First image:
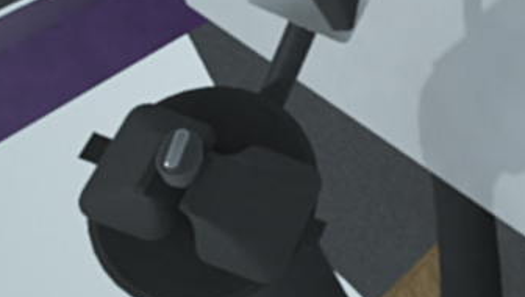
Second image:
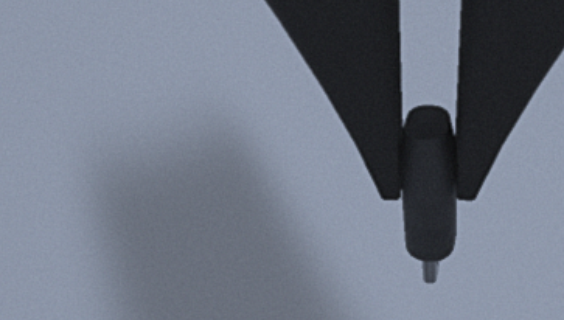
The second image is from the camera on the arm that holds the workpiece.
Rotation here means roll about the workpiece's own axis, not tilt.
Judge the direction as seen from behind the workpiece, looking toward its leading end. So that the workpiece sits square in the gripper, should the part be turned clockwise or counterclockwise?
Counterclockwise
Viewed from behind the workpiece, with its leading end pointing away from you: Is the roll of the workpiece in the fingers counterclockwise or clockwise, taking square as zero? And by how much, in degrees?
Clockwise, 9°
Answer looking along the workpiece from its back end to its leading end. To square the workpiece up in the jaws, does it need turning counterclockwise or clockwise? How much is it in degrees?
Counterclockwise, 9°
